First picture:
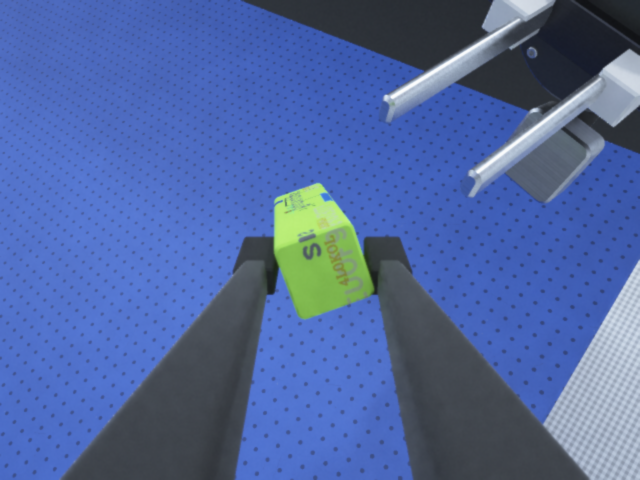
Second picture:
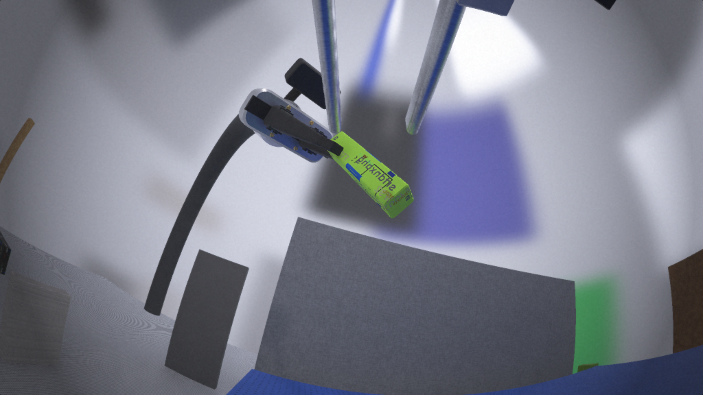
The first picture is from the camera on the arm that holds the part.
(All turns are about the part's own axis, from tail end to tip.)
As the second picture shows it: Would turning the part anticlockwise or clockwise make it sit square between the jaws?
anticlockwise
